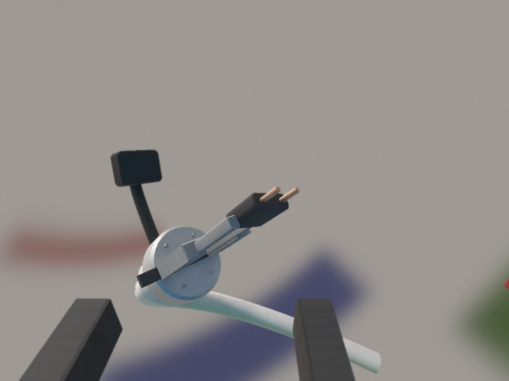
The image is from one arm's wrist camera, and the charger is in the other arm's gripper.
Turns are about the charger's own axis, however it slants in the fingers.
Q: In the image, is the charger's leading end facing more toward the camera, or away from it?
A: toward

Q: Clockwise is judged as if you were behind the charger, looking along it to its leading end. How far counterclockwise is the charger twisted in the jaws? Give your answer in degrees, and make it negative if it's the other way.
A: +14
